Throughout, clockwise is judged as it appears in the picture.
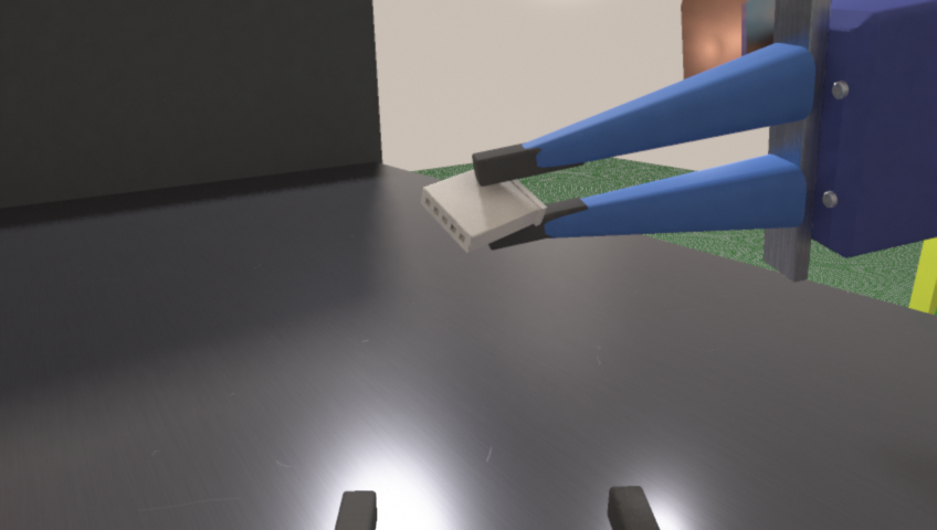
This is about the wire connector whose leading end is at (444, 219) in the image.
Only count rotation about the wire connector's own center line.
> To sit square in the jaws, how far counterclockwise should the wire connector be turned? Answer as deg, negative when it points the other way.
29
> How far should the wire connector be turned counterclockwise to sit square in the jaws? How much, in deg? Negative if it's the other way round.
29
